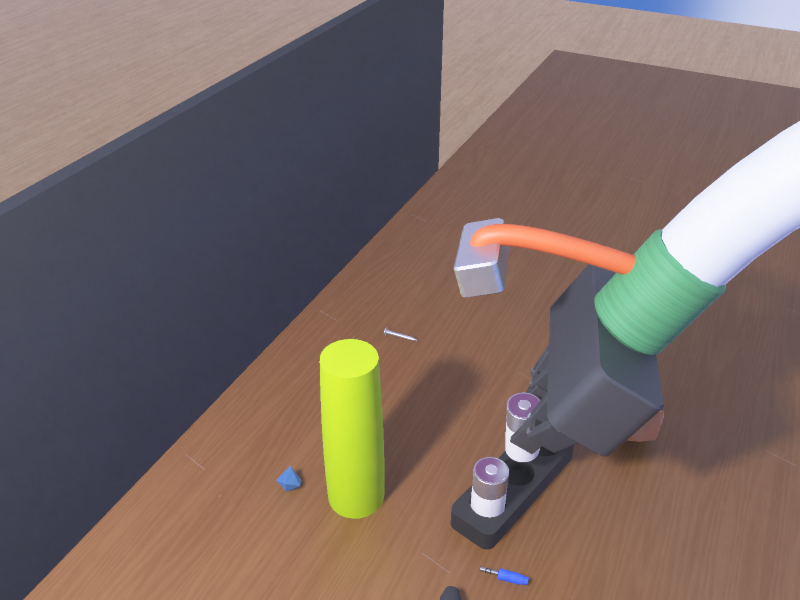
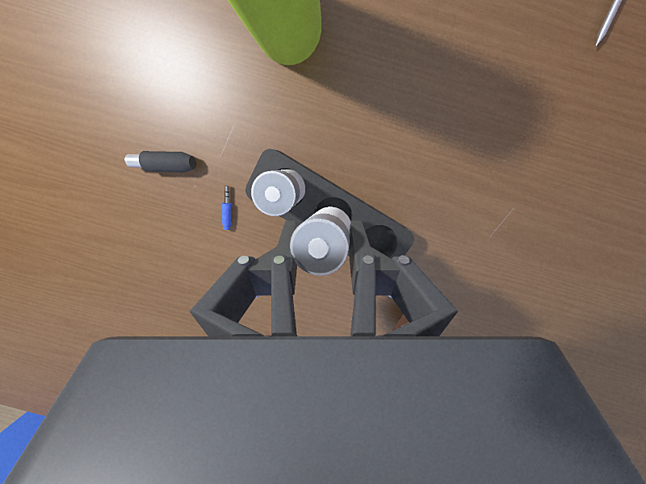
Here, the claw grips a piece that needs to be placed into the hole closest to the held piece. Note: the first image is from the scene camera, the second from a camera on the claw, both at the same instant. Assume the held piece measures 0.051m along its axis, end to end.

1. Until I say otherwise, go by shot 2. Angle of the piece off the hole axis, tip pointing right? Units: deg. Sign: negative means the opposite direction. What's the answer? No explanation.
4

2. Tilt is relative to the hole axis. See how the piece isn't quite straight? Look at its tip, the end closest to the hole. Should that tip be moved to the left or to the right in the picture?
Left

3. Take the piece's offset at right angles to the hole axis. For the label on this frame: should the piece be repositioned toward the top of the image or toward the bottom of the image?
Top

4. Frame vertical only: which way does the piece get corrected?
Toward the top

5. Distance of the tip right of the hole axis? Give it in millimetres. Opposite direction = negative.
-0.8

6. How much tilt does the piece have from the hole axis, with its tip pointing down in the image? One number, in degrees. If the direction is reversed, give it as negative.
3

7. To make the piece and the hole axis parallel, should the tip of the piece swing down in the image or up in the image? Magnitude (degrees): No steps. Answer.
Up, 3 degrees
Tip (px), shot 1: (522, 448)
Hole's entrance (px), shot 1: (516, 471)
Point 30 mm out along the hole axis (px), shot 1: (520, 445)
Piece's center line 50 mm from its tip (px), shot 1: (524, 405)
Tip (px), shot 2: (330, 227)
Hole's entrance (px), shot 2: (333, 216)
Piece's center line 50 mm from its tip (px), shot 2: (318, 248)
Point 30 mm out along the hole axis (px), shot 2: (331, 225)
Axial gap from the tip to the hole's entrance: 27.5 mm
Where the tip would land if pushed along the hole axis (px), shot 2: (331, 218)
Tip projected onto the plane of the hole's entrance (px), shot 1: (518, 472)
